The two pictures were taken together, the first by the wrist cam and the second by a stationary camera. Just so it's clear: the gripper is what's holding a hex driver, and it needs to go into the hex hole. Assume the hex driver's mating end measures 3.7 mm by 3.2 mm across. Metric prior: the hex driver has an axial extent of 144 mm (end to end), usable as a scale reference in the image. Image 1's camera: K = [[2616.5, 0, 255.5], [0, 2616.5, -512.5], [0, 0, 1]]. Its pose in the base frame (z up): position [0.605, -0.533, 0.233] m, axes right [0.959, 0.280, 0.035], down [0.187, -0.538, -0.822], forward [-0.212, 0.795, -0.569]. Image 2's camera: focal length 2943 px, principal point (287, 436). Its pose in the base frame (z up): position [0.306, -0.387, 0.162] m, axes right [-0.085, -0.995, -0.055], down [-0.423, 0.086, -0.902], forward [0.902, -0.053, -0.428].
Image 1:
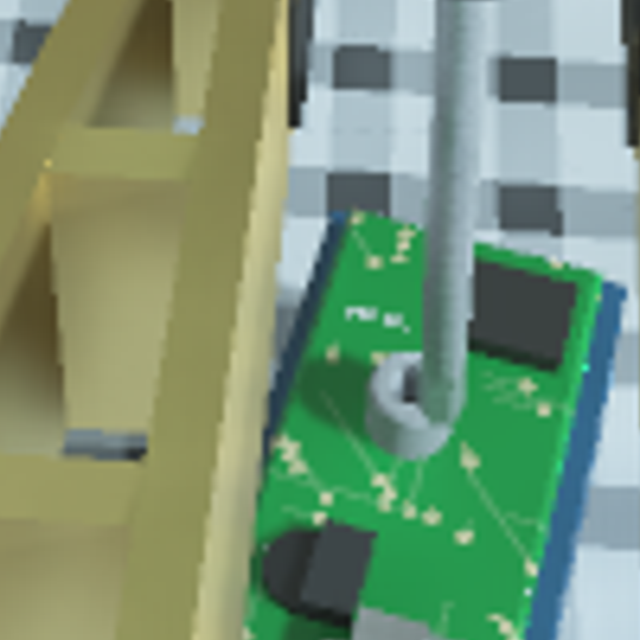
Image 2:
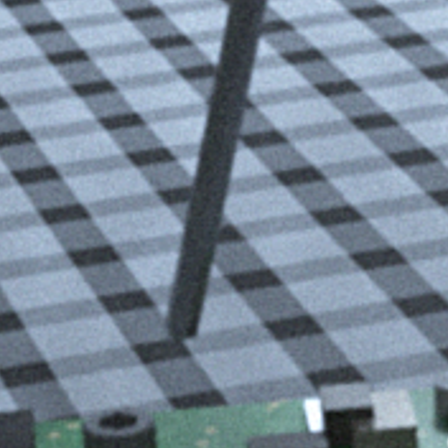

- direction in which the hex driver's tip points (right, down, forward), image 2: [-0.20, 0.90, 0.39]
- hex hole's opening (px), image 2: (118, 421)
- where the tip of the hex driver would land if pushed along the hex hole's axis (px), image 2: (185, 401)
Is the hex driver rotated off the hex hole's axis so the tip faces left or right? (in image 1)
right
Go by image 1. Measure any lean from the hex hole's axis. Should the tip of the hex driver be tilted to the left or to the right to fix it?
The tip should be tilted to the left.
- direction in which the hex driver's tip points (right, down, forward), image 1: [0.03, 0.65, 0.76]
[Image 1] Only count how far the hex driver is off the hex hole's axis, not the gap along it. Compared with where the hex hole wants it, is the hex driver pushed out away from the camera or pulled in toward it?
Pulled in
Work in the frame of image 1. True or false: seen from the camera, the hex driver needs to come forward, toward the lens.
False
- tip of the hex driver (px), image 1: (440, 407)
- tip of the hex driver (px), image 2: (180, 333)
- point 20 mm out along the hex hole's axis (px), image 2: (102, 242)
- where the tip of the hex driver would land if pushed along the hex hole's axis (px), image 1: (433, 462)
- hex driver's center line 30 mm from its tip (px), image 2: (236, 61)
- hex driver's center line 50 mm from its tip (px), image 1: (455, 133)
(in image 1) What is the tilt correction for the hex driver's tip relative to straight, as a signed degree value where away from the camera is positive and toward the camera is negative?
-15°
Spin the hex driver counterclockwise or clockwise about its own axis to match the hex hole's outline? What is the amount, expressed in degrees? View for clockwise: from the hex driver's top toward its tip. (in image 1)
Hard to tell from this view: probably between 15 degrees clockwise and 21 degrees counterclockwise. A closer look or another angle would help.
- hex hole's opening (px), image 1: (412, 384)
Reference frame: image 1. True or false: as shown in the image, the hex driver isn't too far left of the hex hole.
True
